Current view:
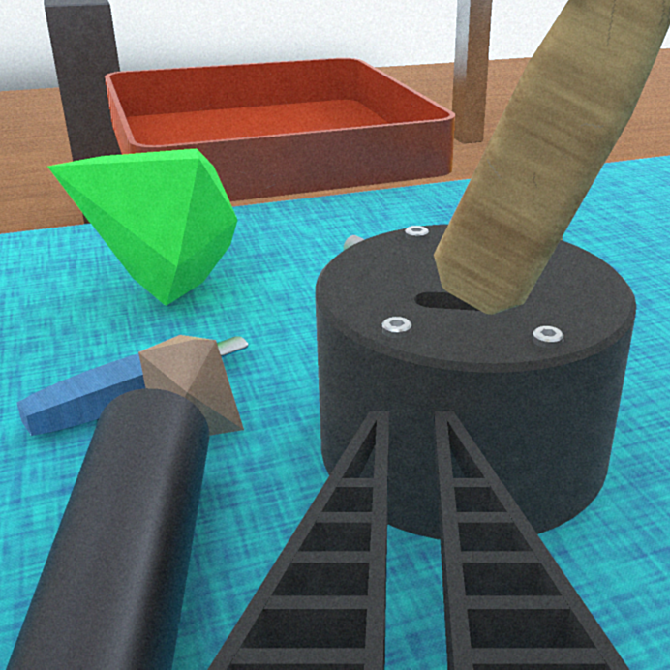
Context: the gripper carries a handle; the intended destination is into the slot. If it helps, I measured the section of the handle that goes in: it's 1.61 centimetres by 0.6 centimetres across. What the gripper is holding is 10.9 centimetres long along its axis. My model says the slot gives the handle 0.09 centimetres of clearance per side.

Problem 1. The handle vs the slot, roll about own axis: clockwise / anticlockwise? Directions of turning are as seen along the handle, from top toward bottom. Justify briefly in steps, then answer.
Across its bottom, its midline runs from [442, 283] to [494, 312]
Matched to the slot, that would run from [440, 286] to [495, 309]
So it's rolled about 15° clockwise
Answer: Clockwise

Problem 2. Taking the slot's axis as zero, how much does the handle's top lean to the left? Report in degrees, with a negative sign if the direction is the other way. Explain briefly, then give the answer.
Bottom at [468, 298]
30 mm back along its center line: [559, 126]
If it were straight, that would be at [480, 108]
The difference has a component of 80.2 px to the right
At about 7.16 px/mm, that's 80.2 / 7.16 = 11.2 mm
Its top leans asin(11.2 / 30) = 22° that way, so its bottom points to the left
Answer: -22

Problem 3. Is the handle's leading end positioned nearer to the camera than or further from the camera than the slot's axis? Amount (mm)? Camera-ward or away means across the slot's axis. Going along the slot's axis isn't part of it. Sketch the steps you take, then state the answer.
Bottom at [468, 298], slot at [453, 301]
Gap along the axis ≈ 25.8 mm
Pushed straight in, it lands at [459, 429]
Its miss has a component of 125.9 px nearer to the camera
Scale that way ≈ 2.6 px/mm
Offset = 125.9 / 2.6 = 48.4 mm
Answer: Nearer, 48.4 mm

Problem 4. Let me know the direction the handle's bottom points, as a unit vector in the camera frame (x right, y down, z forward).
[-0.39, 0.79, 0.47]

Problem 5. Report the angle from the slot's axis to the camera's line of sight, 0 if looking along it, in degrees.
63°

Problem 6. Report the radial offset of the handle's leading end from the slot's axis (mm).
48.4 mm
